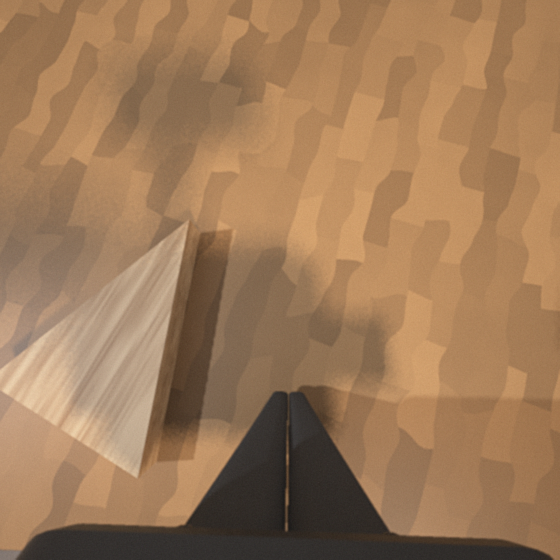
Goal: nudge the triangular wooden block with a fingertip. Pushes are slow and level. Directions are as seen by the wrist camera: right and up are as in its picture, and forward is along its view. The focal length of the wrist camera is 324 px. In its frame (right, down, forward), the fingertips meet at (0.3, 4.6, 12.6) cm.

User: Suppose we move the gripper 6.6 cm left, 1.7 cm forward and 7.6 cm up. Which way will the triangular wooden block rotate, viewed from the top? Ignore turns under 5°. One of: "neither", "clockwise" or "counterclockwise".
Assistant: counterclockwise
